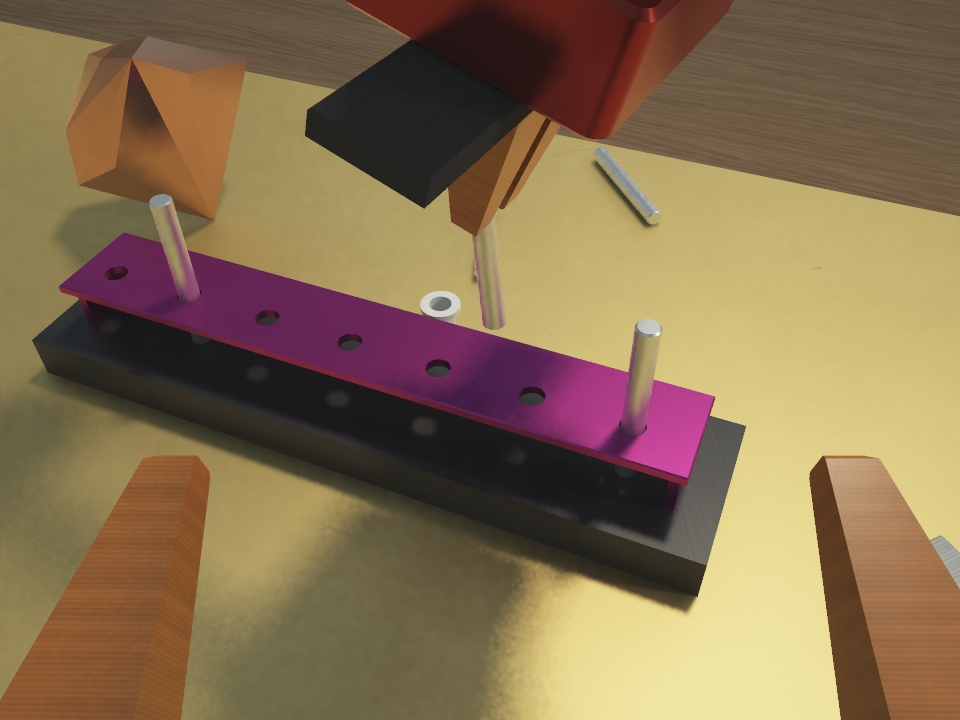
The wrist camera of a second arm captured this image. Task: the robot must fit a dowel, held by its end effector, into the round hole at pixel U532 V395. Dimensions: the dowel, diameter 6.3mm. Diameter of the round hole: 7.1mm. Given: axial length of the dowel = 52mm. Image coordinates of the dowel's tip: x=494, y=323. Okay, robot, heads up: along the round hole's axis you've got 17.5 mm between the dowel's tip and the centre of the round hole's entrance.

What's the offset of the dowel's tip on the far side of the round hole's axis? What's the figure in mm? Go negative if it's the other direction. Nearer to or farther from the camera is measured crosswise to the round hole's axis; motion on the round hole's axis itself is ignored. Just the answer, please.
+9
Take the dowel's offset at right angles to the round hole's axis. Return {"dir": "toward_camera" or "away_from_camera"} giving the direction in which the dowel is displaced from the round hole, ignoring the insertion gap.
{"dir": "away_from_camera"}
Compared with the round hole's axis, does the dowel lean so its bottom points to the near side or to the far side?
Near side
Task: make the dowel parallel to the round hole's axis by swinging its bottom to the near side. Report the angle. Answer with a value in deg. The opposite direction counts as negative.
-2
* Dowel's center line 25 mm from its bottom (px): x=485, y=243
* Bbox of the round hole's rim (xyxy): [518, 386, 545, 405]
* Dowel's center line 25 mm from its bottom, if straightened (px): x=494, y=246
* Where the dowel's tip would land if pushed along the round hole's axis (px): x=494, y=371
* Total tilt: 6 degrees
